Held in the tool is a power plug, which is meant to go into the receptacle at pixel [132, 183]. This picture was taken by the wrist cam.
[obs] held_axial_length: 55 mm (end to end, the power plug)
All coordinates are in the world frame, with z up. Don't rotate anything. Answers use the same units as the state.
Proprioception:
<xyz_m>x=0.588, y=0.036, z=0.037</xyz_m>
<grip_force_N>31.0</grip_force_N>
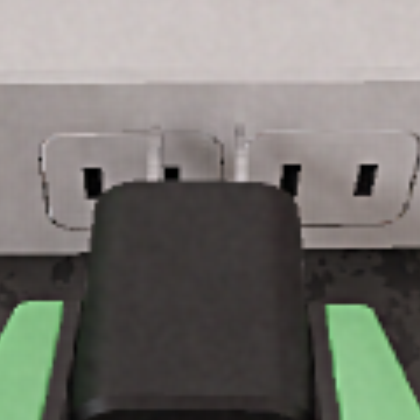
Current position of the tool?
x=0.588, y=0.036, z=0.037
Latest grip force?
31.0 N
